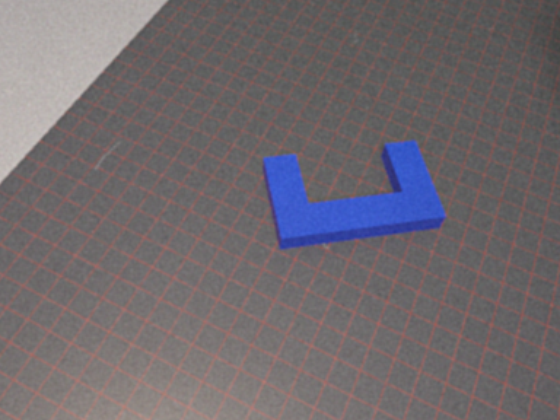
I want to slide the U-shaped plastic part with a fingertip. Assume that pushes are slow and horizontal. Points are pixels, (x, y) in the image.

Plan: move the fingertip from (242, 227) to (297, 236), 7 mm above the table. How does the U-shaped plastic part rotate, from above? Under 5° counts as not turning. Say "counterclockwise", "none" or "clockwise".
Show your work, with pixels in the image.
In the image, it goes mostly right.
The center of mass is at (353, 201).
The push's line passes below the center of mass.
Pushing right, below the center of mass, turns it counterclockwise.
Answer: counterclockwise
